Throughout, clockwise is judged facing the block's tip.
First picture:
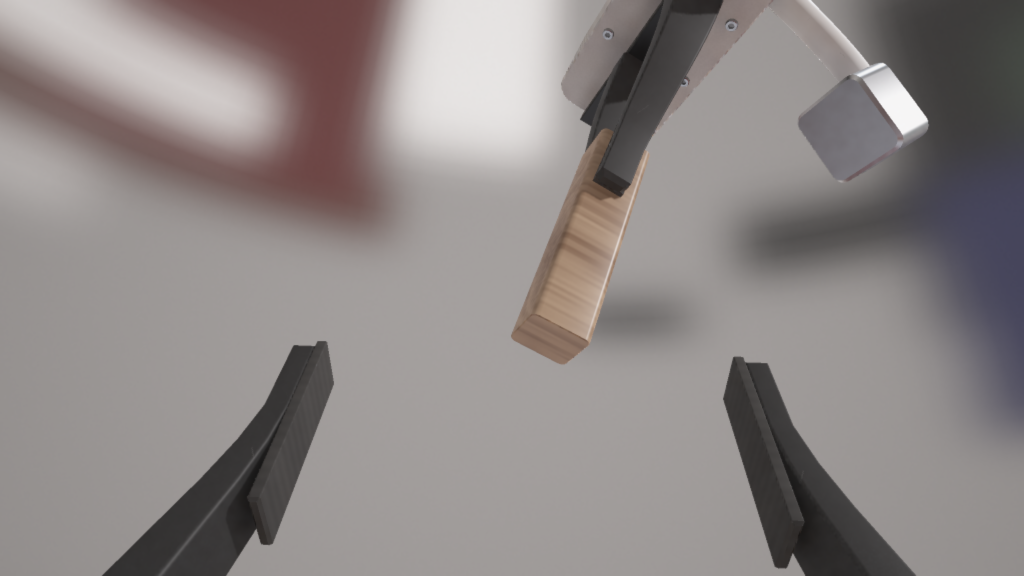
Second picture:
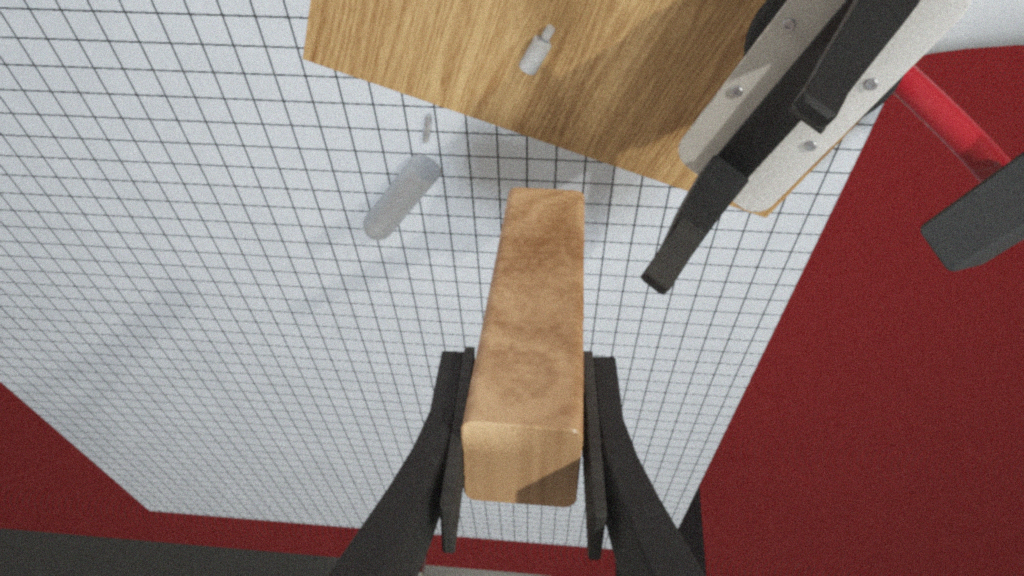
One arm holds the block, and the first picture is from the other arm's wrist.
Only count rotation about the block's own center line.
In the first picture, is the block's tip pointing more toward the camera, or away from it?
toward
